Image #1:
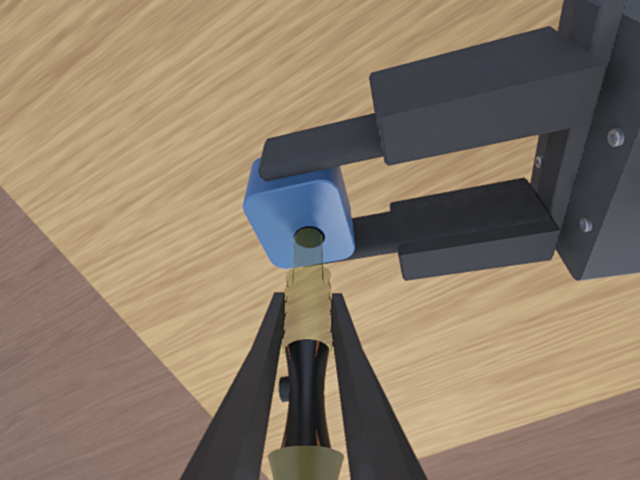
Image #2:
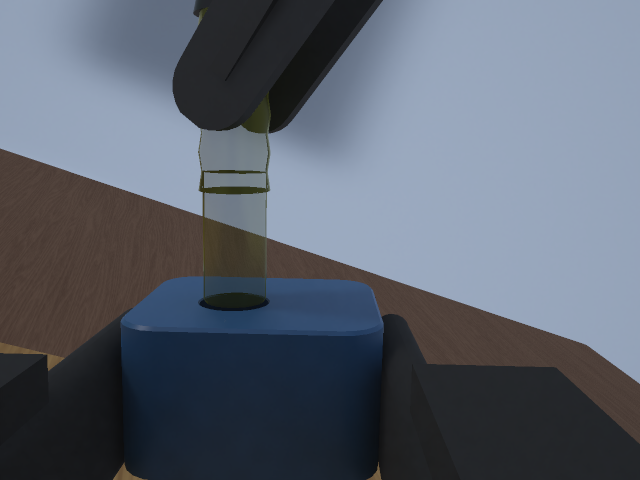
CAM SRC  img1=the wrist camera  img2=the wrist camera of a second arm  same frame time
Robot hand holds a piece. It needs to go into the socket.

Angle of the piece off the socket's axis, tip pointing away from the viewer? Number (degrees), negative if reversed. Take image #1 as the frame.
0
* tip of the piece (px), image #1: (308, 237)
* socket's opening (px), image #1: (309, 237)
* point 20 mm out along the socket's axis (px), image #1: (308, 278)
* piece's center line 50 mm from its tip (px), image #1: (307, 362)
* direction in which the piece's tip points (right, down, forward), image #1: [0.00, -0.71, 0.71]
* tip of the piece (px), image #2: (235, 299)
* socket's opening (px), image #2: (234, 301)
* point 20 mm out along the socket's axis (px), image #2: (234, 183)
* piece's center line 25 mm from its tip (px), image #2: (234, 151)
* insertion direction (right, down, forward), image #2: [-0.02, 0.99, 0.15]
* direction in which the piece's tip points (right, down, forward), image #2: [-0.02, 0.99, 0.15]
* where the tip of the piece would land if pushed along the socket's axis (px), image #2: (235, 300)
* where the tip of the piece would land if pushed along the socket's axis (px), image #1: (308, 237)
